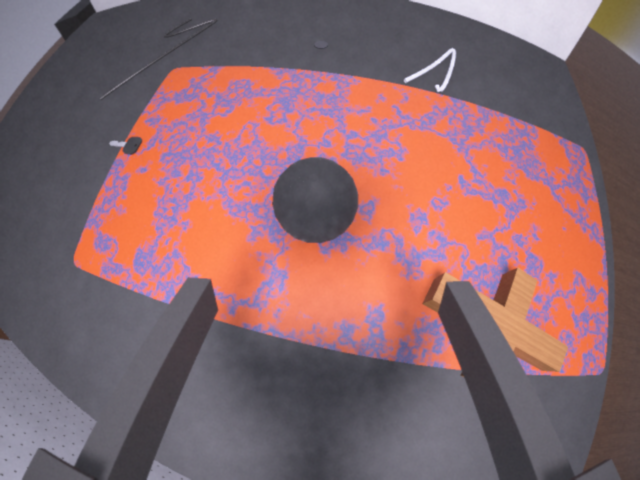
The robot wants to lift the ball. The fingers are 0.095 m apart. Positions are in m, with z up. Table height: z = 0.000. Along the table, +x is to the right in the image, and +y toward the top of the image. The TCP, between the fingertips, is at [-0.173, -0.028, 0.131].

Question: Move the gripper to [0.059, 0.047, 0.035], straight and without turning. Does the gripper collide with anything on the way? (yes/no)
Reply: no

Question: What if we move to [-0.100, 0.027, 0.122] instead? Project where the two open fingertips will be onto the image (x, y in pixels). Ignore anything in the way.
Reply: [378, 185] and [531, 194]

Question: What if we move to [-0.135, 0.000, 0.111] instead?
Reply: [307, 244] and [483, 246]

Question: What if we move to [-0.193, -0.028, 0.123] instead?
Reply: [183, 293] and [390, 300]

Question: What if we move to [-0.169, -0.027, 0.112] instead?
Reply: [237, 296] and [433, 298]
